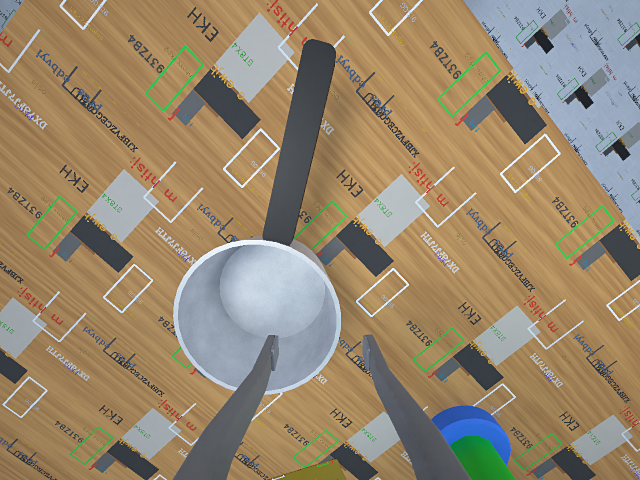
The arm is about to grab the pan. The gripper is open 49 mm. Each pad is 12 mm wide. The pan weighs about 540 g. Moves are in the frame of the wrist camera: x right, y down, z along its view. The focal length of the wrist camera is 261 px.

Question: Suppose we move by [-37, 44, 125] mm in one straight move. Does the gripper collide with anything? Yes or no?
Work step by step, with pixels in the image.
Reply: Path of the gripper's tip: [320, 344] to [285, 338]
Height above the table: 113 mm to -2 mm
After 55 mm, a finger hits the pan at [333, 339].
Answer: Yes
